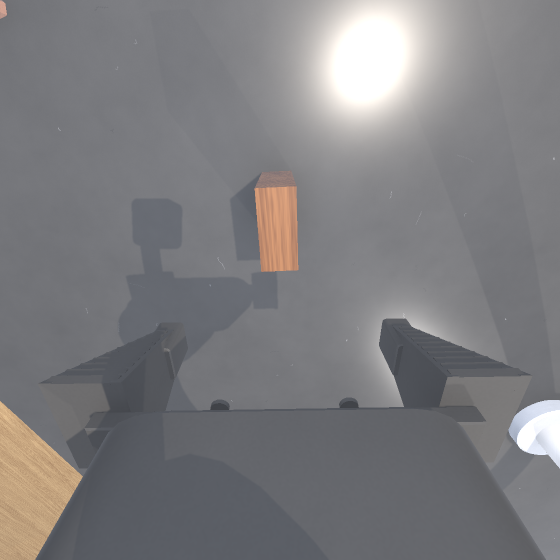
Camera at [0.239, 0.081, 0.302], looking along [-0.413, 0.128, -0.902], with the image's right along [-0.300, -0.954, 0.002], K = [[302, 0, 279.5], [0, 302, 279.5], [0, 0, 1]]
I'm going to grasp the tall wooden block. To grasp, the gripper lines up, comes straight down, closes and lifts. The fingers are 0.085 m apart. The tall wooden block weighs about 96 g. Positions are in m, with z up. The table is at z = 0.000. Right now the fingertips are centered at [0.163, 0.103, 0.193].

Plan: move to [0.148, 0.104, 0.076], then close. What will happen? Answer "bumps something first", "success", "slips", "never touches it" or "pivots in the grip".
success

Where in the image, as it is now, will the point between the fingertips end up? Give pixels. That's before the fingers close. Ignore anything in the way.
[285, 263]
